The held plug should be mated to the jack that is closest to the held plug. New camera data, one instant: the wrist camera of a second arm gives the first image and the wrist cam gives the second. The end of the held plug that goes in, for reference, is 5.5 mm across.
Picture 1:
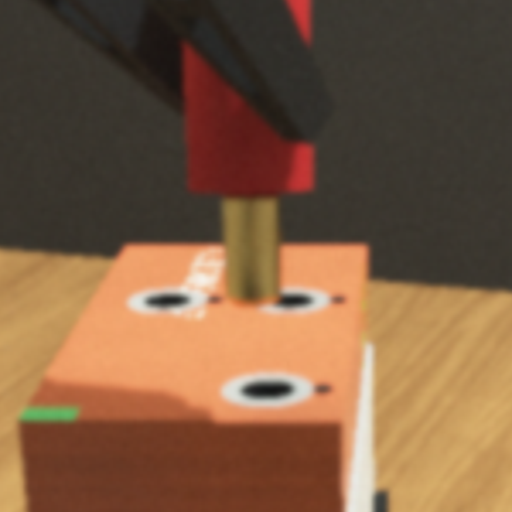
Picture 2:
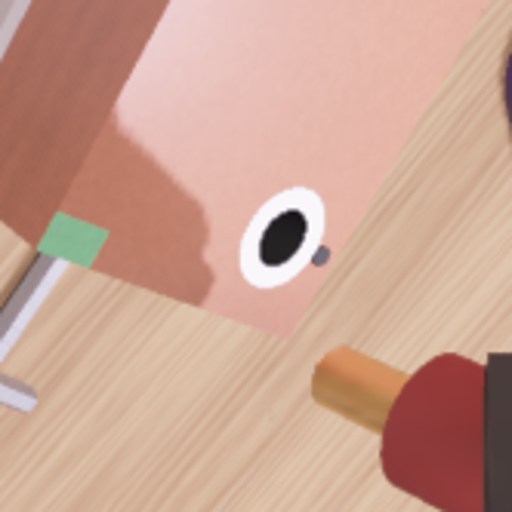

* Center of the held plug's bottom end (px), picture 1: (253, 304)
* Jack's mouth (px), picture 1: (267, 390)
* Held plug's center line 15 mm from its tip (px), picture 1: (249, 146)
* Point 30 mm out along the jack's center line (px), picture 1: (257, 96)
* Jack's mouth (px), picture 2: (282, 238)
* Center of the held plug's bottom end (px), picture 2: (326, 372)
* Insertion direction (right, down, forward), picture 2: [-0.67, -0.55, 0.50]
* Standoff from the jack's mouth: 11.4 mm
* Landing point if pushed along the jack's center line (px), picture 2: (240, 306)
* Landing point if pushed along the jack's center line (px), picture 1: (258, 415)

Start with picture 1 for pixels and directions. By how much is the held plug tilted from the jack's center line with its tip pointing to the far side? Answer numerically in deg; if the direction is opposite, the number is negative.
-10

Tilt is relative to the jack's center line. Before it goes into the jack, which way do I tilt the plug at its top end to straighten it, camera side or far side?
Camera side

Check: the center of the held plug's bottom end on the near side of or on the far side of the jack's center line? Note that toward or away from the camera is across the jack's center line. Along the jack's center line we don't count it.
Near side
